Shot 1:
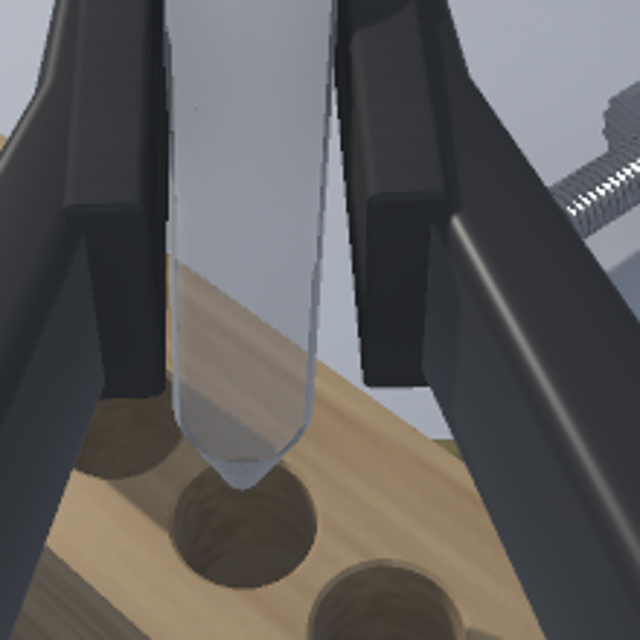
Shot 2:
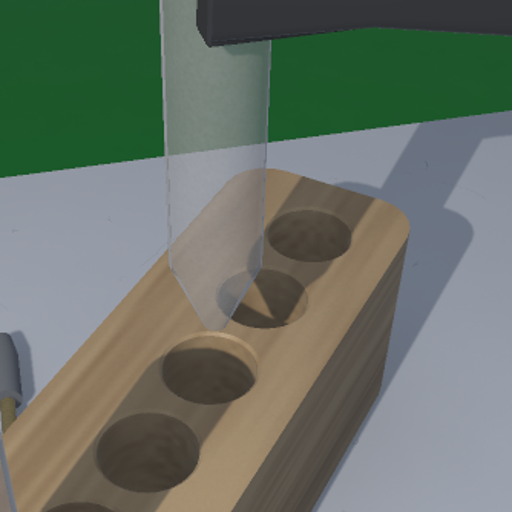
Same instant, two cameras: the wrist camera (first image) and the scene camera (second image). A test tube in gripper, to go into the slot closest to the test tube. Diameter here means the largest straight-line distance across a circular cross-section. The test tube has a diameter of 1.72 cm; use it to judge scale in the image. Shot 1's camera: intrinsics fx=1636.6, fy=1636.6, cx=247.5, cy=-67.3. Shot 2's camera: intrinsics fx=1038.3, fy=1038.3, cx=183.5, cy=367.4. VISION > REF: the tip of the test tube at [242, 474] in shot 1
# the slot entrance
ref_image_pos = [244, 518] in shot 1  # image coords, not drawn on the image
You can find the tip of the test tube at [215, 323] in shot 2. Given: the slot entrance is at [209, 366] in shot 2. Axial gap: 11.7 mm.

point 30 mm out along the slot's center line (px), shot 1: [237, 381]
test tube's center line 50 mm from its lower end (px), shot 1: [246, 213]
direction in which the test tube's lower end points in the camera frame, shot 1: [-0.01, 0.78, 0.62]
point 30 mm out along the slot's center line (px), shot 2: [211, 251]
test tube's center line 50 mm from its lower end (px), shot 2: [215, 88]
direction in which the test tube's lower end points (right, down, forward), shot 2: [0.02, 0.73, 0.68]
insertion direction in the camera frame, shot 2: [0.01, 0.70, 0.71]
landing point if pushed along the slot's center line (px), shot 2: [214, 366]
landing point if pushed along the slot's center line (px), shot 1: [244, 525]

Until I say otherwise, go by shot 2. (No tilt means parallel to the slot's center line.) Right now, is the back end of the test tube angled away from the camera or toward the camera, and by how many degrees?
Away from the camera, 2 degrees

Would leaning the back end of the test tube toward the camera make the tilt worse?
No

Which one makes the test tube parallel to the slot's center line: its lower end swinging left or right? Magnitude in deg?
left, 1°

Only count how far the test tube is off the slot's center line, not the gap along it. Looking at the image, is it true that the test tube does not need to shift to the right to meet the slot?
Yes

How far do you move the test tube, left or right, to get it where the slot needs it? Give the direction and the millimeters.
1.0 mm left
